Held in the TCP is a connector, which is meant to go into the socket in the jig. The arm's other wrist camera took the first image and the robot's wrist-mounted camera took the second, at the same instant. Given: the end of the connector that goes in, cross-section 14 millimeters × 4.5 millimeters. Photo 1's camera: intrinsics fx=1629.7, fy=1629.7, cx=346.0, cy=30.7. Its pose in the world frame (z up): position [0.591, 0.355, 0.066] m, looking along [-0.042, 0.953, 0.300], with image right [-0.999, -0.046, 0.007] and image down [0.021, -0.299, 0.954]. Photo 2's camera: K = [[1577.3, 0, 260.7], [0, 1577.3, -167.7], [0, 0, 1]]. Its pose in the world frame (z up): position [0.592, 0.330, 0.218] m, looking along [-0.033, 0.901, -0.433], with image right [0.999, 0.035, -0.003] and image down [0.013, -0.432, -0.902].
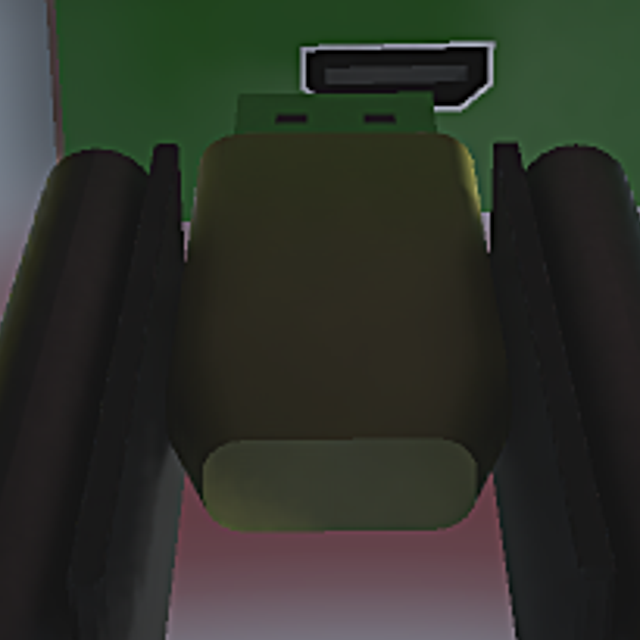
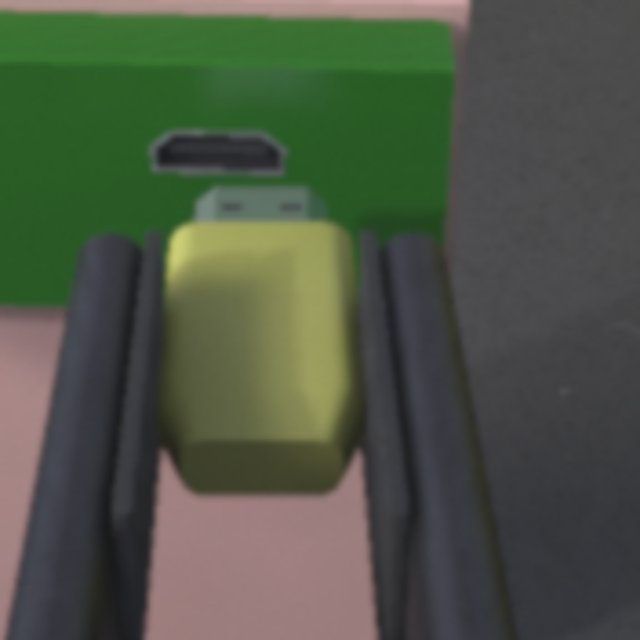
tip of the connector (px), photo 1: (335, 119)
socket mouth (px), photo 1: (397, 78)
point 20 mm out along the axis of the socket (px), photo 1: (422, 175)
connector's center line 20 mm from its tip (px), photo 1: (337, 267)
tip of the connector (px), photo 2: (261, 204)
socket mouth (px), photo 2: (217, 152)
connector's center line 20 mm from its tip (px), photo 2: (261, 318)
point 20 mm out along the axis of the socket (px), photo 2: (204, 272)
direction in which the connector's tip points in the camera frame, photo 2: [0.00, -0.33, 0.95]
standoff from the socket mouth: 8.9 mm
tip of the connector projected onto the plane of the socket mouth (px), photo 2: (264, 153)
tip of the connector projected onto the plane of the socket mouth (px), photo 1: (329, 79)
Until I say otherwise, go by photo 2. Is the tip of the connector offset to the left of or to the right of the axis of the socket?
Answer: right
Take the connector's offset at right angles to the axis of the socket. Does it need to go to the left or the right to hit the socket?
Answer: left
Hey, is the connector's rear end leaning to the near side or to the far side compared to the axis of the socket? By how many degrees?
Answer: 7° to the near side
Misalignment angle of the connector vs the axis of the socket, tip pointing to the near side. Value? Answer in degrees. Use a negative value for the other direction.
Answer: -7
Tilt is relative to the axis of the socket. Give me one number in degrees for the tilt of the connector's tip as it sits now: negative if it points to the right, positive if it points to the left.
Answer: +2°
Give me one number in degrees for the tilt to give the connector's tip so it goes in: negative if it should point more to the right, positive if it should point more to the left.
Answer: -2°
